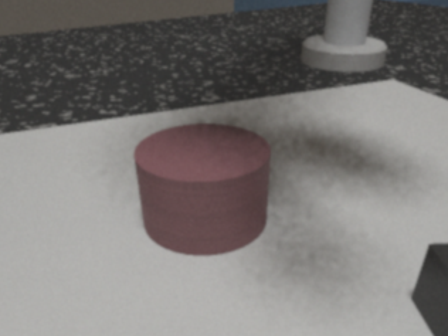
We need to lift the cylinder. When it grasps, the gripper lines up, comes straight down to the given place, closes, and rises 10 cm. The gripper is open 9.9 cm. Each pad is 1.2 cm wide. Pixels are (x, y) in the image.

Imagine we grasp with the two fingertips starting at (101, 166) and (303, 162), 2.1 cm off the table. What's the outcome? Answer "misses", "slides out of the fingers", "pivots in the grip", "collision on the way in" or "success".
success
